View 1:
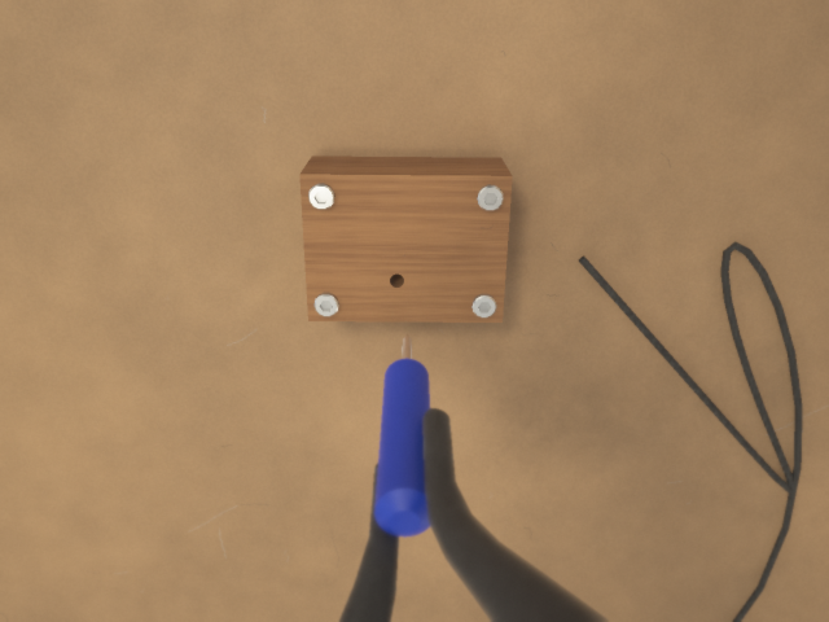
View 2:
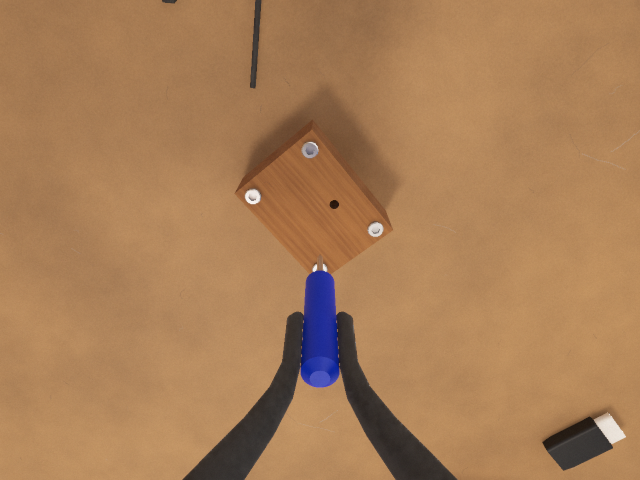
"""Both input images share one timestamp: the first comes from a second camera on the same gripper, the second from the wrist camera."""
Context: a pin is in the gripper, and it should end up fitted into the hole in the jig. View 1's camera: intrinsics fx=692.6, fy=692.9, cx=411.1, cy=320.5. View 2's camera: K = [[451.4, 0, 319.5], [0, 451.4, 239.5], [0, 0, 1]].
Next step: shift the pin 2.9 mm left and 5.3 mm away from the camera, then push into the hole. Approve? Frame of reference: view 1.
Yes. It's already straight, so go ahead.
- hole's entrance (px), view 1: (396, 280)
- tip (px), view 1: (407, 334)
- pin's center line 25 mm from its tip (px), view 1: (406, 395)
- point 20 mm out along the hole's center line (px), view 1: (395, 310)
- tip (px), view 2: (320, 254)
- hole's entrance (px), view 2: (334, 204)
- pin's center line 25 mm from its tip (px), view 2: (320, 294)
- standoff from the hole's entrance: 45.2 mm
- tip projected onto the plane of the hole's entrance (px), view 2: (319, 206)
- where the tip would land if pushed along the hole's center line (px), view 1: (408, 262)

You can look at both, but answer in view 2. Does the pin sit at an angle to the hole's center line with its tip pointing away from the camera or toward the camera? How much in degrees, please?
0.0°
